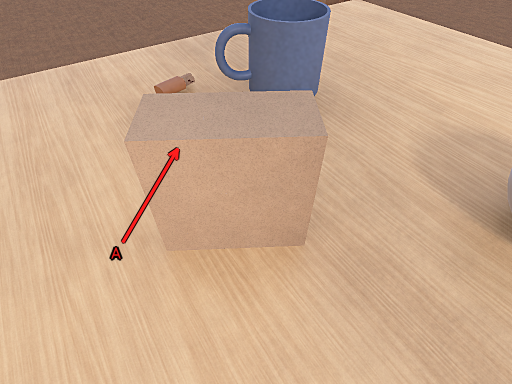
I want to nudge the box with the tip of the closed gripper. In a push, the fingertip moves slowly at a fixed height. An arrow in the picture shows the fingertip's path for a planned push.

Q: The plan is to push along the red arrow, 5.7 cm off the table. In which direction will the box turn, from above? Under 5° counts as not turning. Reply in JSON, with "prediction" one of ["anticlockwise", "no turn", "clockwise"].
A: {"prediction": "clockwise"}
